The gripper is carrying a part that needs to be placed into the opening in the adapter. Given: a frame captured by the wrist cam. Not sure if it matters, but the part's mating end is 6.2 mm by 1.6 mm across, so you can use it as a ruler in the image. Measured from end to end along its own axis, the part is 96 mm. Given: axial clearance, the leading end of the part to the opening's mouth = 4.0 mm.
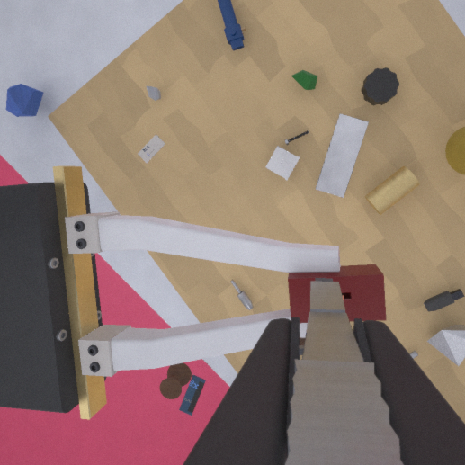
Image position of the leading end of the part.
(323, 280)
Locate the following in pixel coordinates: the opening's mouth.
(341, 296)
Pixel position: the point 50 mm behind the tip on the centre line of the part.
(330, 340)
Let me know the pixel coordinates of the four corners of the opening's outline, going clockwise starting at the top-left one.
(332, 293), (350, 292), (351, 298), (332, 299)
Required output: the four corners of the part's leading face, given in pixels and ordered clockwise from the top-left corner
(315, 277), (332, 278), (332, 282), (315, 282)
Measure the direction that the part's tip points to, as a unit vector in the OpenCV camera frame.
[0.13, -0.07, 0.99]
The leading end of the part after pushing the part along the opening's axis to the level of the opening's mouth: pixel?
(323, 277)
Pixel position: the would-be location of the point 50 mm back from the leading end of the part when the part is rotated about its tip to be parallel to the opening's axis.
(335, 340)
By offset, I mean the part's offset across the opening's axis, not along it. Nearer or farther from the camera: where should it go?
farther
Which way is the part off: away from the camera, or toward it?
toward
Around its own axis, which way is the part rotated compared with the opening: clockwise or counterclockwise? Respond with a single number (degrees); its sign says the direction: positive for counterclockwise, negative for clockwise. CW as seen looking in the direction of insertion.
-3
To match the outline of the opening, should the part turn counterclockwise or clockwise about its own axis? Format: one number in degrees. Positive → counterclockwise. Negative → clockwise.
+3
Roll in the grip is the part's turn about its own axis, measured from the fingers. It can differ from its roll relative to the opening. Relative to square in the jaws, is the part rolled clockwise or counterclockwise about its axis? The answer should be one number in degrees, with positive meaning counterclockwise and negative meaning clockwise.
0
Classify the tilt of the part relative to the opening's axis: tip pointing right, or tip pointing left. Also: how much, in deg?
right, 1°
